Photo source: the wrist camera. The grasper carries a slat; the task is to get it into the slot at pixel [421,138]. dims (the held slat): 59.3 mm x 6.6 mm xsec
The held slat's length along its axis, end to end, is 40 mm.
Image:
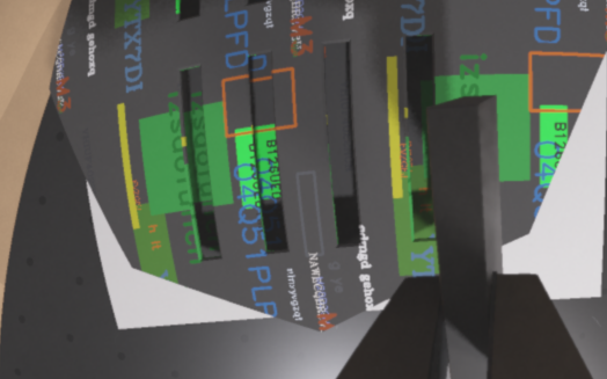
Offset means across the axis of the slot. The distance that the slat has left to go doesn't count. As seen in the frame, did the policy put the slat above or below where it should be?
Below
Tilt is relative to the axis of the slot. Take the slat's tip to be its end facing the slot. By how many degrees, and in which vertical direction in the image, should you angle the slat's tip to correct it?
3.7° down
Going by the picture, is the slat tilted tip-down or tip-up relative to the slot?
tip-up
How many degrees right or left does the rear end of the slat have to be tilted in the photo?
8.1° right.
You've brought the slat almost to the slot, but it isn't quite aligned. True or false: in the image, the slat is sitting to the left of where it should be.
False
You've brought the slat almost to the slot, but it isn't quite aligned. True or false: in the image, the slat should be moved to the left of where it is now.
True
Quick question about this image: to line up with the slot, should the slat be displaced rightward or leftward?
It should be displaced leftward.
